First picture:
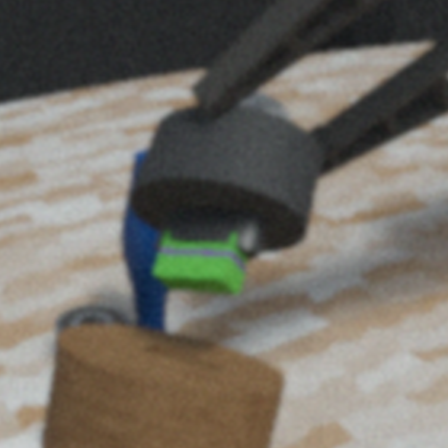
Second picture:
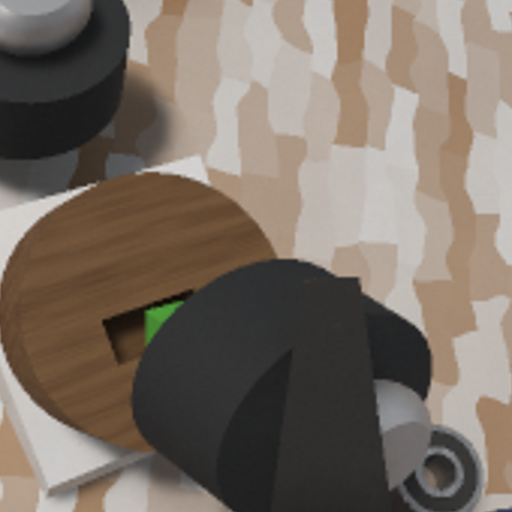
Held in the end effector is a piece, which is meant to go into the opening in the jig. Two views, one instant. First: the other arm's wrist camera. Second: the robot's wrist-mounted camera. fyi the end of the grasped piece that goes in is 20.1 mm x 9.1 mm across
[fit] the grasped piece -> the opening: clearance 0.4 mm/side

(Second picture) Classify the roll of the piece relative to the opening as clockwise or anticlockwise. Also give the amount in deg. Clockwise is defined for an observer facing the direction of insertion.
clockwise, 8 degrees
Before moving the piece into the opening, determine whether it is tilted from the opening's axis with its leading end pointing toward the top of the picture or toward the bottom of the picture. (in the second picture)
up
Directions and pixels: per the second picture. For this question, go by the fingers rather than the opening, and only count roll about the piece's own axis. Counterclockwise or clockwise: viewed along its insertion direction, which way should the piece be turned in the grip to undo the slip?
It should be turned counterclockwise in the grip.
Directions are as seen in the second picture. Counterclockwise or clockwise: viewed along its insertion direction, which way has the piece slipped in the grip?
It has slipped clockwise in the grip.
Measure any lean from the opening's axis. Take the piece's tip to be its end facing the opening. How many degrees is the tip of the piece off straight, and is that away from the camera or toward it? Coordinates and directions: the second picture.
17°, toward the camera
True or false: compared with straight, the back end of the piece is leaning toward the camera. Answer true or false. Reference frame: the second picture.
false
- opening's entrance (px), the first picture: [184, 358]
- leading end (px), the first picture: [195, 285]
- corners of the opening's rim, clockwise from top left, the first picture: [139, 349], [157, 345], [229, 367], [213, 372]
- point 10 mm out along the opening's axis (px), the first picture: [192, 320]
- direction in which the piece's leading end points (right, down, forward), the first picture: [-0.28, 0.94, -0.22]
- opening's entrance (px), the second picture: [156, 326]
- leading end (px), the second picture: [189, 319]
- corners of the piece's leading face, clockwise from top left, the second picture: [145, 310], [230, 288], [228, 328], [145, 352]
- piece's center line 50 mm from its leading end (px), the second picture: [368, 445]
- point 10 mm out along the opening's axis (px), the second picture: [172, 325]
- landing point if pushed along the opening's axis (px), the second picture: [158, 321]
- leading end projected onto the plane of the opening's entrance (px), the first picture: [180, 357]
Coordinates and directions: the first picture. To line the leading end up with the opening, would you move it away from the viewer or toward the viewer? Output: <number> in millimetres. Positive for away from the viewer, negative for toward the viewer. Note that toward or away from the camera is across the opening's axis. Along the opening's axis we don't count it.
0.5
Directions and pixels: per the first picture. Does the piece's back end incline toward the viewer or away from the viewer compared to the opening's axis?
away
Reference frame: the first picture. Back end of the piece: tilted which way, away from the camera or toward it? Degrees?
Away from the camera, 30°
